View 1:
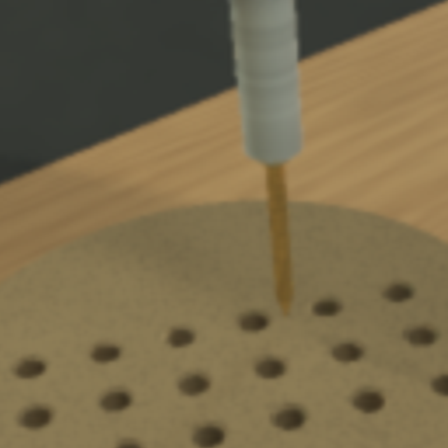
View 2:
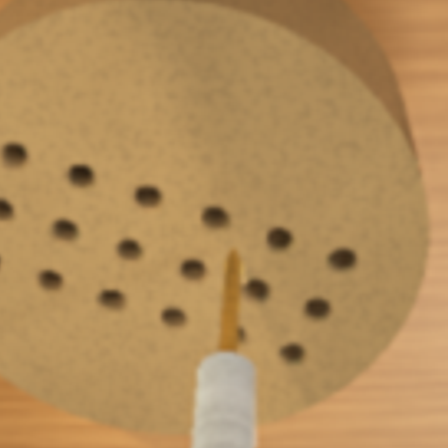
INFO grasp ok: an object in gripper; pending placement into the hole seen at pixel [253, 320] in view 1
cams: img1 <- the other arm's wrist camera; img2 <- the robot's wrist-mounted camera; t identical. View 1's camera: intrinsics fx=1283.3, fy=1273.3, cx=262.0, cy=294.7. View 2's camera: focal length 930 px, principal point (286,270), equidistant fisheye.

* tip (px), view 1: (286,316)
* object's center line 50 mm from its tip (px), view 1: (267,74)
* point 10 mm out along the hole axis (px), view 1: (248,277)
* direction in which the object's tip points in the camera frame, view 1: [0.07, 0.80, 0.60]
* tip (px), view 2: (234,247)
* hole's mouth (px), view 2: (214,219)
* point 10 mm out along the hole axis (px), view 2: (210,249)
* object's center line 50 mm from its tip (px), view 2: (223,432)
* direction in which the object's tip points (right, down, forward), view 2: [-0.01, -0.61, 0.79]
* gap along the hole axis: 2.1 mm
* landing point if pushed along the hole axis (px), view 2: (234,241)
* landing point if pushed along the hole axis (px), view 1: (287,325)
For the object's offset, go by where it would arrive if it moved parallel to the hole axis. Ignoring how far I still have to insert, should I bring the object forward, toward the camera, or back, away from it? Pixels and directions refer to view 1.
I should bring it back.
